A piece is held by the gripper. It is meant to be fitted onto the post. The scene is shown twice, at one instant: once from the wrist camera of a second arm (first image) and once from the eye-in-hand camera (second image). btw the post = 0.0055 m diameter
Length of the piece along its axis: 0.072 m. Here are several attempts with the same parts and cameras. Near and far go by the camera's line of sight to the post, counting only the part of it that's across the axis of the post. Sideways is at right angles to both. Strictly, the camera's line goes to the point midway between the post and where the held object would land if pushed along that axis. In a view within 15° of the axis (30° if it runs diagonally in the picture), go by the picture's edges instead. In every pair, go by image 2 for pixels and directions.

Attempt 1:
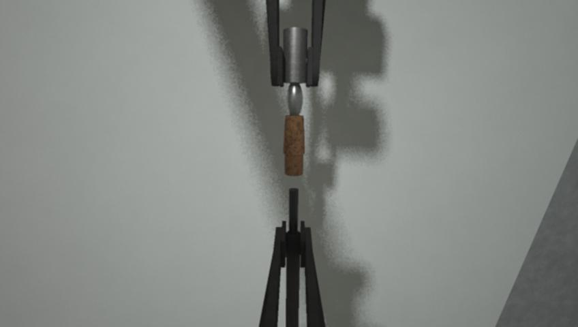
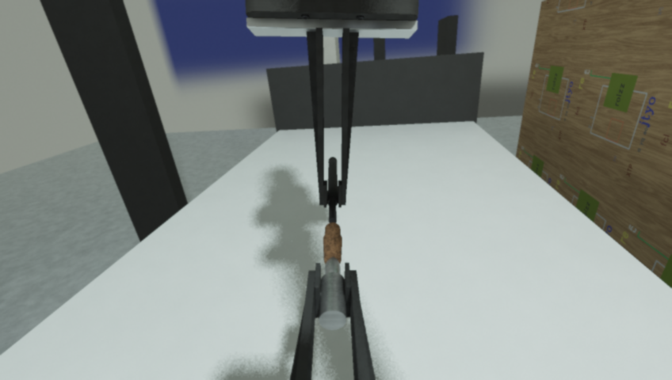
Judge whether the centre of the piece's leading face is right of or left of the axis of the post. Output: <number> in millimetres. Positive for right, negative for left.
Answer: 0.0
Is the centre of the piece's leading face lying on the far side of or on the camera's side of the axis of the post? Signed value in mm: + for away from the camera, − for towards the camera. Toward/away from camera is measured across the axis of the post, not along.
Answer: 0.0
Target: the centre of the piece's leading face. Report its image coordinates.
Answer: [332, 228]
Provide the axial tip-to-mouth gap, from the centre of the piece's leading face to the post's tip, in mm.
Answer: 9.1

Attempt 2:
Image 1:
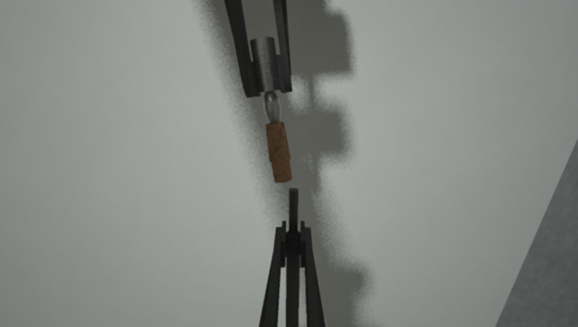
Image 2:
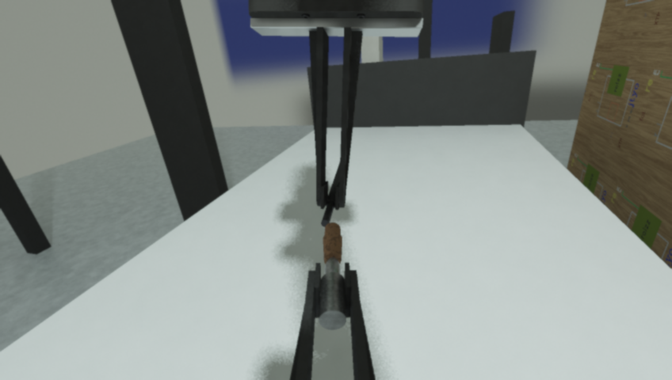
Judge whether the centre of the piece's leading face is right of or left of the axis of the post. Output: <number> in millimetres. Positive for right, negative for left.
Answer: 5.7
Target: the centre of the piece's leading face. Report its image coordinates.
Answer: [332, 228]
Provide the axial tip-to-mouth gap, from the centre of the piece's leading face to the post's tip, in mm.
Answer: 5.4

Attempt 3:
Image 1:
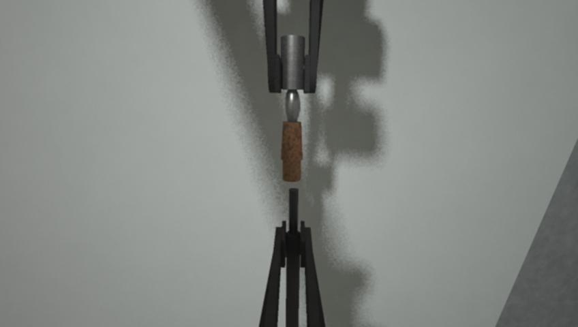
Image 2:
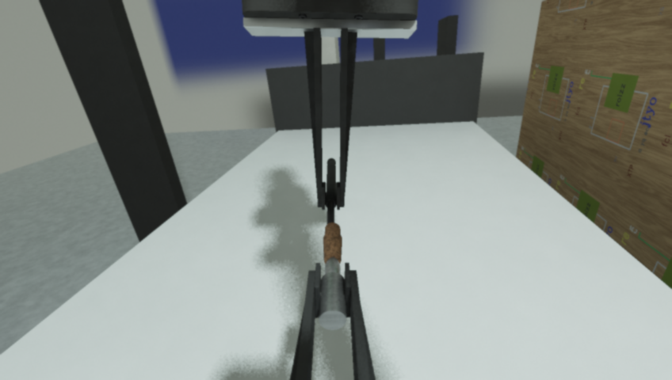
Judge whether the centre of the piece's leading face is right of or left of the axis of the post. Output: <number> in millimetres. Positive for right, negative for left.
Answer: 1.2
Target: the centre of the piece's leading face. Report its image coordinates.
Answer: [332, 228]
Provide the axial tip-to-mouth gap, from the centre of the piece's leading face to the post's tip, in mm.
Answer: 5.8

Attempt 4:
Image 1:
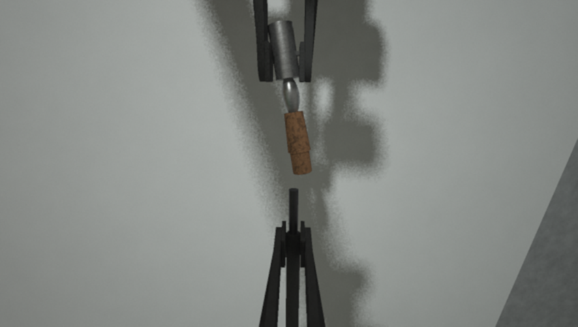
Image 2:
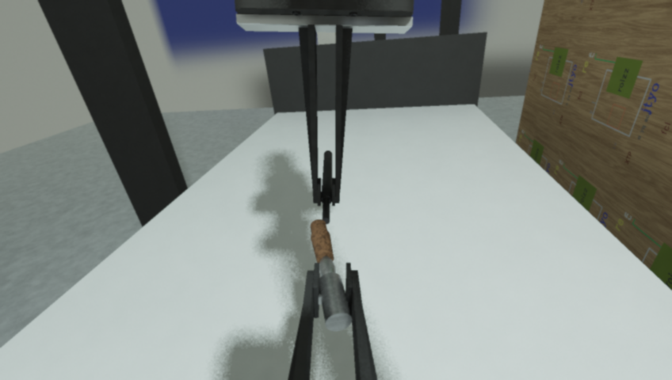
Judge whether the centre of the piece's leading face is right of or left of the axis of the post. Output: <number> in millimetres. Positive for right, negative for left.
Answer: -5.0
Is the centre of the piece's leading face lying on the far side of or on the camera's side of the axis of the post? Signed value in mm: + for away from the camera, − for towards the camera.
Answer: -4.7
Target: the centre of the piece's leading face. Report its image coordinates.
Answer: [318, 225]
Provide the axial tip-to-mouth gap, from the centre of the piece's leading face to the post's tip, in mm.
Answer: 11.5

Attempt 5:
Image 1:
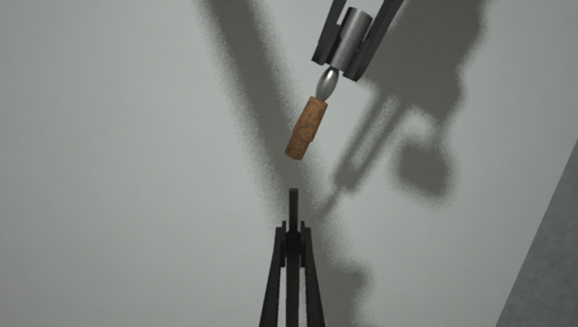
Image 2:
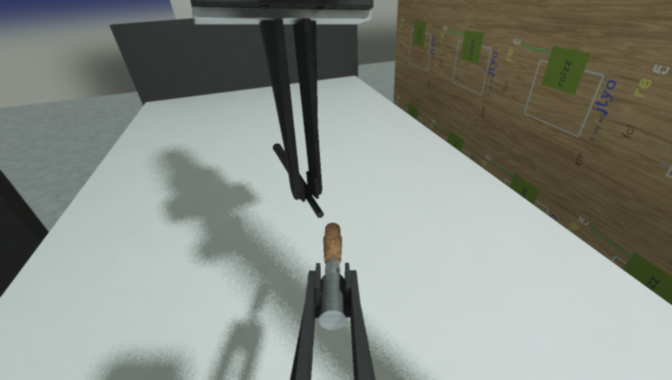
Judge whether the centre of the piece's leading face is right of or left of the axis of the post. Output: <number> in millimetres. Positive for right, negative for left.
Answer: 1.8
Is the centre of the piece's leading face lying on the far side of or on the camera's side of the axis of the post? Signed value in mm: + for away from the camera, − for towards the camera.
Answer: -2.7
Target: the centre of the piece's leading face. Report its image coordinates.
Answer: [332, 228]
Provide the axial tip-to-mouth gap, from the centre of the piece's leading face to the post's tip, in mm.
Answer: 20.0
